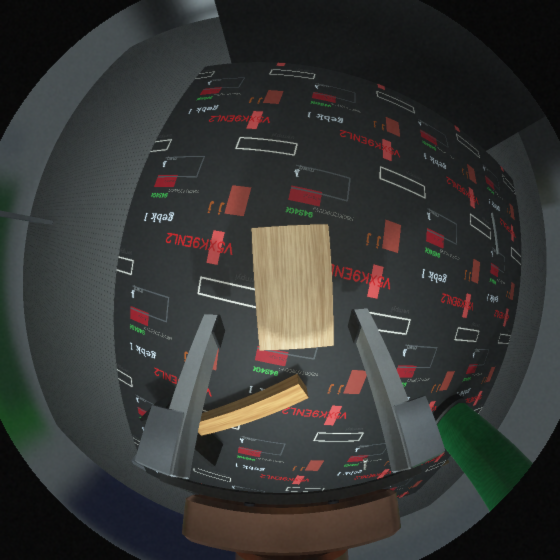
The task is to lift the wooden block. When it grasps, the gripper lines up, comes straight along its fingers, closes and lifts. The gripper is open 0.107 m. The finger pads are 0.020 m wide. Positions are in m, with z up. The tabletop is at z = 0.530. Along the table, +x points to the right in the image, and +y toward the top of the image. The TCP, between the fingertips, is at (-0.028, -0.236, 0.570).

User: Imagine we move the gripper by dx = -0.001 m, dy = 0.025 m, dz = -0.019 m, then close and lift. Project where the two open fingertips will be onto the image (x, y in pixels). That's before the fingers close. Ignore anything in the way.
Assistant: (227, 291) and (342, 287)

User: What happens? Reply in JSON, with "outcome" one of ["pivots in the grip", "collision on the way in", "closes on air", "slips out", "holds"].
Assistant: {"outcome": "holds"}

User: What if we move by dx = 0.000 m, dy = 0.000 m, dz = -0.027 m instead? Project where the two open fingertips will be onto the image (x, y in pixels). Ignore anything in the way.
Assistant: (231, 315) and (340, 311)

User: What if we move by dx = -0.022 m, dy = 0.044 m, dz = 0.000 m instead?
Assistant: (198, 270) and (325, 264)

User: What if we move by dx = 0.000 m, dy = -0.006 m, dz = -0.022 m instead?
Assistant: (229, 322) and (341, 318)

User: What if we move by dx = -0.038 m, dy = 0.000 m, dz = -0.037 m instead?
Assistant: (200, 312) and (301, 310)

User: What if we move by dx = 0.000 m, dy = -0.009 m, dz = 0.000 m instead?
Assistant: (223, 332) and (348, 327)

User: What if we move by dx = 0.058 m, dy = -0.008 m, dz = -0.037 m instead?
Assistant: (290, 322) and (386, 315)
